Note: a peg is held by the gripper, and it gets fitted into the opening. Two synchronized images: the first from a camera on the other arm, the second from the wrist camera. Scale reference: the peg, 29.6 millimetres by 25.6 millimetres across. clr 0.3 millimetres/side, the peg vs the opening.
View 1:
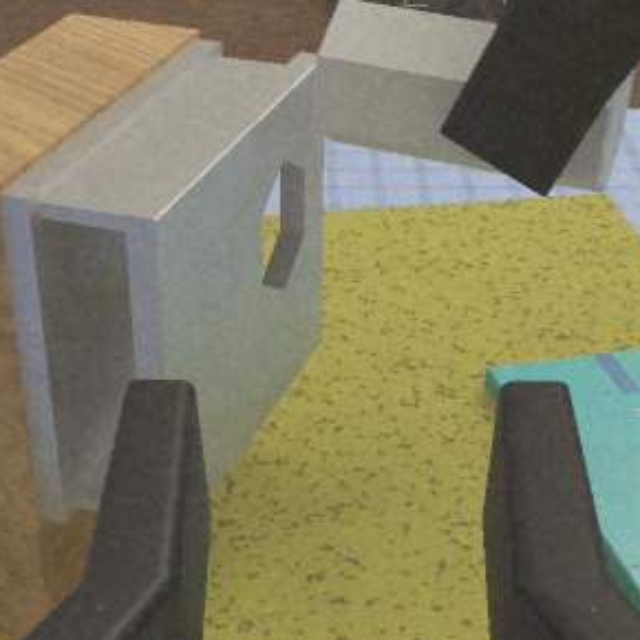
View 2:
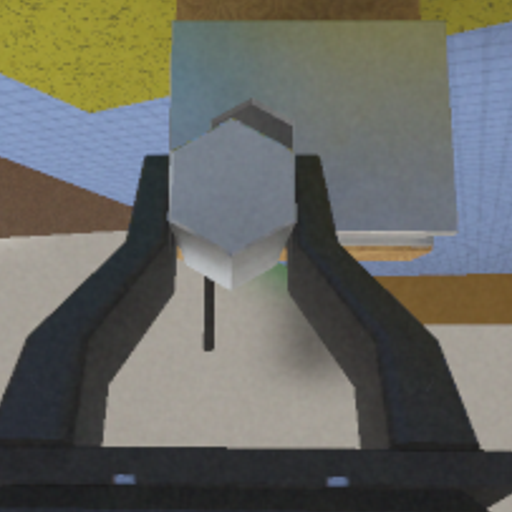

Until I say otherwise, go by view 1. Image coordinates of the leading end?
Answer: [334, 71]
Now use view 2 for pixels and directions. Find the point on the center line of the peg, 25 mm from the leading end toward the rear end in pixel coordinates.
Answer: [231, 221]
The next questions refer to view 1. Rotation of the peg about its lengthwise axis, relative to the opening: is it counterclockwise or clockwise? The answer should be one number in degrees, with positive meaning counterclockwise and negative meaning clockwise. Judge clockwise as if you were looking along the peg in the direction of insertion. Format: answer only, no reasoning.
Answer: 0
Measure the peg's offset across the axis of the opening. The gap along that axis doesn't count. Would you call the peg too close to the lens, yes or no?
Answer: Yes
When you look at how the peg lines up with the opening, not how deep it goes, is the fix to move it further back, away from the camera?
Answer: Yes
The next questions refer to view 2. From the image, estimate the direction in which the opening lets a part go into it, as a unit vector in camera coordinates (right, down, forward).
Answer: [0.01, 0.18, 0.98]
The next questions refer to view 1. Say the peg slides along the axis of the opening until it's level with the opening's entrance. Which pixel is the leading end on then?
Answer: [294, 66]
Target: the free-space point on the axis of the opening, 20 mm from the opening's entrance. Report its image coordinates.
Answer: [373, 240]
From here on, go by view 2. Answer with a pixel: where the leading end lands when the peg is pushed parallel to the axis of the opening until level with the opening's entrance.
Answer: [231, 244]
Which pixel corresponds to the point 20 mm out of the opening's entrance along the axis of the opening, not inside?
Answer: [254, 121]
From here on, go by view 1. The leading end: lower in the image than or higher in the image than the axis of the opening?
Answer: higher
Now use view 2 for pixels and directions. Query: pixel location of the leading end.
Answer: [231, 240]
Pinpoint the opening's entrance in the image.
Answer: [252, 142]
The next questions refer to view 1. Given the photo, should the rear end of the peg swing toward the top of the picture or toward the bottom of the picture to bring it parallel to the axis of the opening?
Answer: up
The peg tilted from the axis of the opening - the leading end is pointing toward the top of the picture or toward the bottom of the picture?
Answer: up
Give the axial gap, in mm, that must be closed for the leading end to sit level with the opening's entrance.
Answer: 8.6 mm
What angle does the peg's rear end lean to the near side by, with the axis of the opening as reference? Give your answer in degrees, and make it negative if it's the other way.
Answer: -1
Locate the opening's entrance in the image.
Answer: [284, 226]
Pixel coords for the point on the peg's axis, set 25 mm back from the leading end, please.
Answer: [452, 92]
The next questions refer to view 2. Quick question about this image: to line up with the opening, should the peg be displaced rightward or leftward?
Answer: It should be displaced rightward.
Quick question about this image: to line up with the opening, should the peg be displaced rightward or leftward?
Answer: It should be displaced rightward.
